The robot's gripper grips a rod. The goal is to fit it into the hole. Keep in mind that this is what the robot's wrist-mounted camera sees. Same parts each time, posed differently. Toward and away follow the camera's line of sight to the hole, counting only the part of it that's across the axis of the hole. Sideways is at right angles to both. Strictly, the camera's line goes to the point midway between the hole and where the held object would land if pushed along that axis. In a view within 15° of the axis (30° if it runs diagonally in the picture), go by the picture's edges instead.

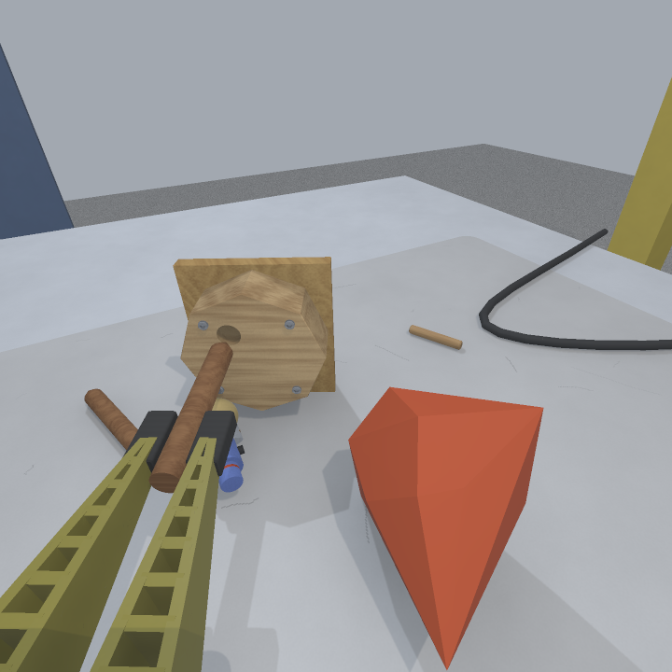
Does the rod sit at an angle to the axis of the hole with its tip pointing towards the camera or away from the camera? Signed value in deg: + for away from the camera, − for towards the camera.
0
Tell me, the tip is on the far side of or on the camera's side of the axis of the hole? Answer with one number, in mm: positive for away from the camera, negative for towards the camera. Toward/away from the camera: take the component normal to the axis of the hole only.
0.0
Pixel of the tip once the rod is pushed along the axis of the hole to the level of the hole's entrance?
(228, 335)
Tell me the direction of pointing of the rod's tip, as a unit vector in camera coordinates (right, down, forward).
[0.03, -0.57, 0.82]

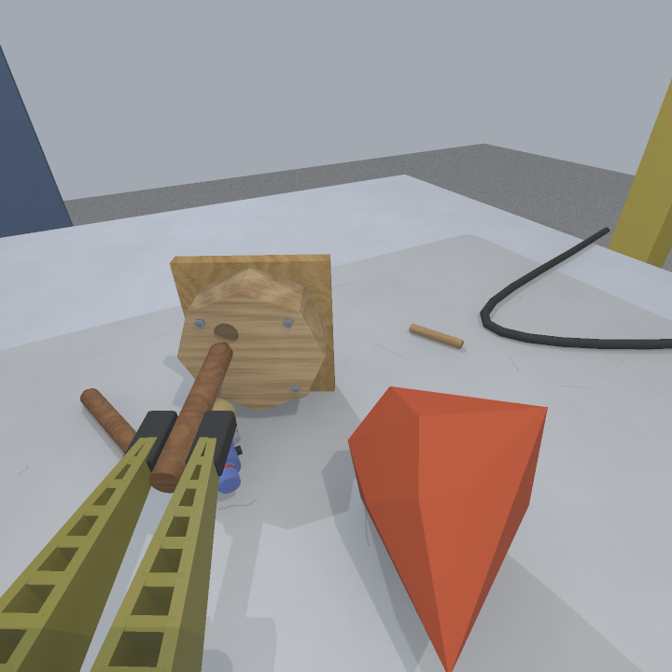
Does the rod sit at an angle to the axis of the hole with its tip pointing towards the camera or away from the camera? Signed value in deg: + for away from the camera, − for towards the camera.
0
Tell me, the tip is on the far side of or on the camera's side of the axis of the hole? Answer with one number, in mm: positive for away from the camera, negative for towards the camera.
2.1
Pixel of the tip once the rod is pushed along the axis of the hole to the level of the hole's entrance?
(227, 338)
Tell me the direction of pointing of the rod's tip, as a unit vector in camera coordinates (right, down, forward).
[0.03, -0.57, 0.82]

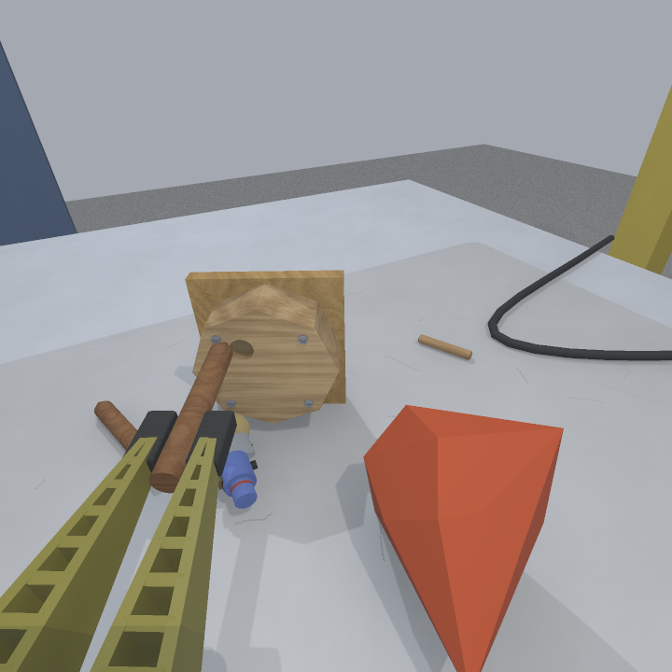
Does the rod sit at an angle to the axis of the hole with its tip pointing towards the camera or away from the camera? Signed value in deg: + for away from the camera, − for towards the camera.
0
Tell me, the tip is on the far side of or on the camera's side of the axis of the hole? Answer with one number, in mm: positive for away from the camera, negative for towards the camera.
-1.9
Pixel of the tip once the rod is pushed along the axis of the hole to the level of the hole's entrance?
(226, 340)
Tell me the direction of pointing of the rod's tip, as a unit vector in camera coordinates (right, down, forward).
[0.03, -0.57, 0.82]

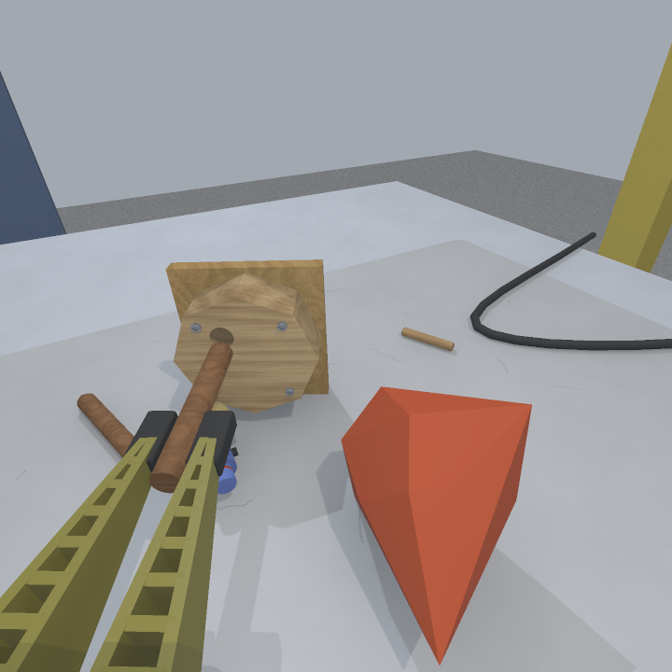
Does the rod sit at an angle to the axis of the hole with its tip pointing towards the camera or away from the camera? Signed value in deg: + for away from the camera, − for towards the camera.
-1
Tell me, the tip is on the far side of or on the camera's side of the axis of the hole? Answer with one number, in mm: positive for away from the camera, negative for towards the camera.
-3.0
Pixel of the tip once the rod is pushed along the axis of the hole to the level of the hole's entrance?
(228, 335)
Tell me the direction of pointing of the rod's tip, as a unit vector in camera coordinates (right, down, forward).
[0.03, -0.57, 0.82]

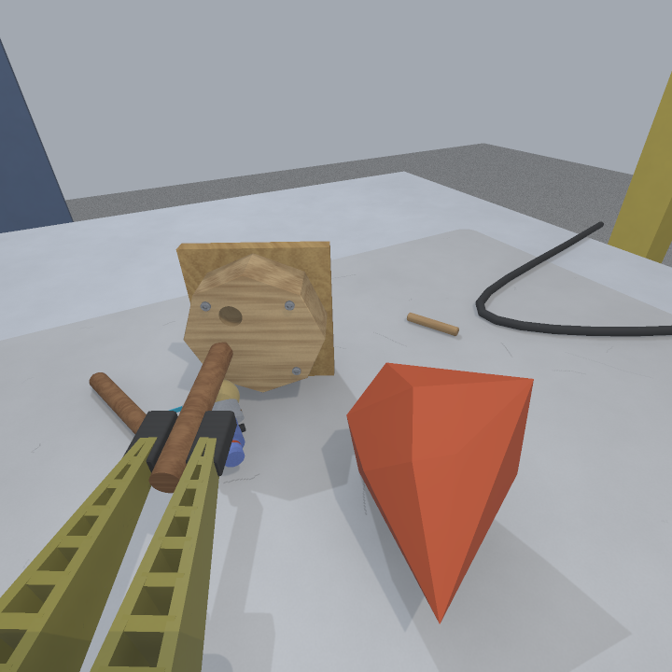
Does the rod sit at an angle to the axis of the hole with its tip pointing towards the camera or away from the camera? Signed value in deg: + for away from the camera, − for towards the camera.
0
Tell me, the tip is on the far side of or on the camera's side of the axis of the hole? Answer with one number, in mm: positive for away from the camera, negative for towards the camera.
3.5
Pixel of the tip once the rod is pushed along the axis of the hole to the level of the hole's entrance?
(233, 323)
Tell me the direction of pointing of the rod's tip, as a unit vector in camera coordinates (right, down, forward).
[0.03, -0.57, 0.82]

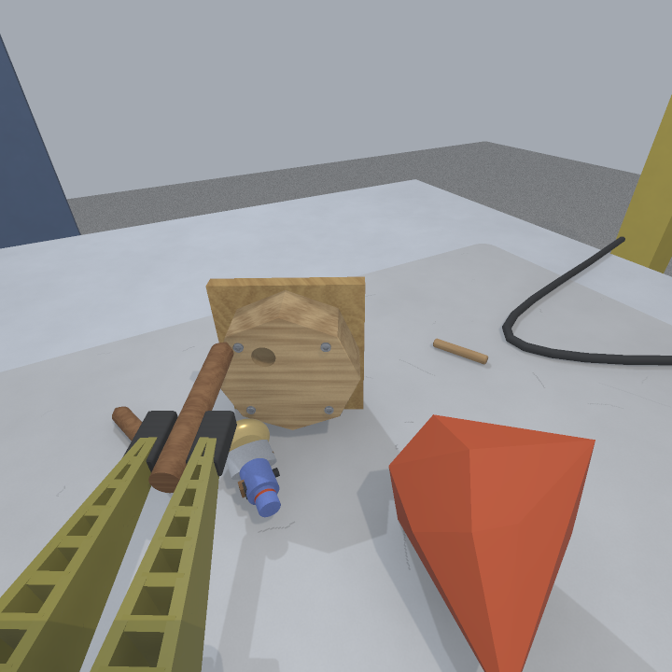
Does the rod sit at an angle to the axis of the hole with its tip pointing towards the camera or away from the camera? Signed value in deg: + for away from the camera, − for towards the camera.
0
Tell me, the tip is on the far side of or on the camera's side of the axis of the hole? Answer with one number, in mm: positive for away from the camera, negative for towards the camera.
-0.7
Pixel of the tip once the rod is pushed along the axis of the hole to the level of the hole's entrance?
(225, 343)
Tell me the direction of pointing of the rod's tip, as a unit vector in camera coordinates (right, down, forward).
[0.03, -0.57, 0.82]
